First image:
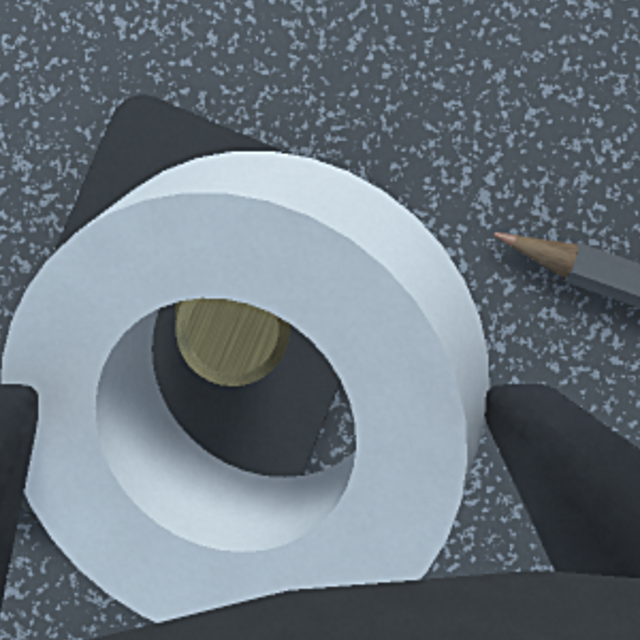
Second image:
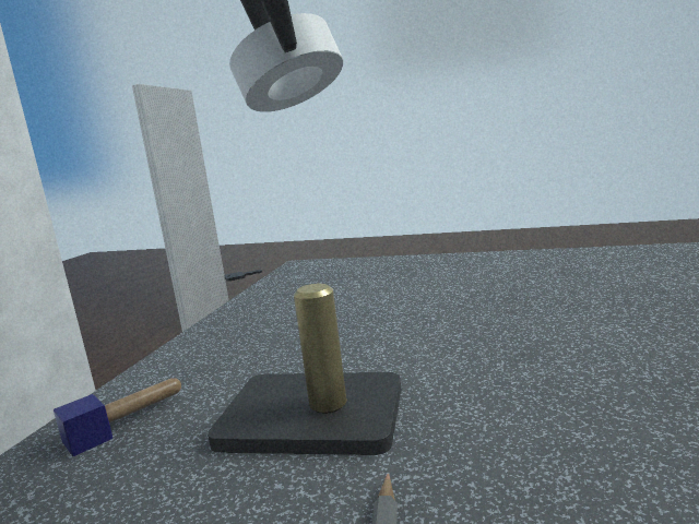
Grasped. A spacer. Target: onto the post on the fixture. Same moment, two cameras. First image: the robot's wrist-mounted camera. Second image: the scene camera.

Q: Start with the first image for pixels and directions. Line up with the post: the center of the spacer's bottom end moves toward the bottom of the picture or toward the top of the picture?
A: Down

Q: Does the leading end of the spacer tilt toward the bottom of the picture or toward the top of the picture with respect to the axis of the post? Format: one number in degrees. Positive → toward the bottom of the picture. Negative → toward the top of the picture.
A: -15.0

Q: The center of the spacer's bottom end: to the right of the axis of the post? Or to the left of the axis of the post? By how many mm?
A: 0 mm

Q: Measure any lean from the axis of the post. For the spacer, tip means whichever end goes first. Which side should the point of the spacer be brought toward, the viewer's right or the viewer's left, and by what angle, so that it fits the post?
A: The viewer's left, 18.3°

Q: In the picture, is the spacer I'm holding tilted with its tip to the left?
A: No
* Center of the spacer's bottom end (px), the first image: (267, 363)
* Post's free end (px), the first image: (233, 329)
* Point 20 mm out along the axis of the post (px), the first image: (239, 341)
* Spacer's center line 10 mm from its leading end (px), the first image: (240, 401)
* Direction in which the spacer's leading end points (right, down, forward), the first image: [0.31, -0.23, 0.92]
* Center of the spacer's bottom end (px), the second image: (295, 84)
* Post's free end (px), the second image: (312, 288)
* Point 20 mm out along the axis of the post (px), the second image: (307, 245)
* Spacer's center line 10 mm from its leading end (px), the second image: (285, 62)
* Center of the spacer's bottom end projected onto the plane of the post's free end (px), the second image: (321, 286)
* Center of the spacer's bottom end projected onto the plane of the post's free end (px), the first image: (232, 303)

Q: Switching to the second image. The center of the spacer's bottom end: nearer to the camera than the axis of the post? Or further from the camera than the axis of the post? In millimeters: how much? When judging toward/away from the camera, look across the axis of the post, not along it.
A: Further, 1 mm
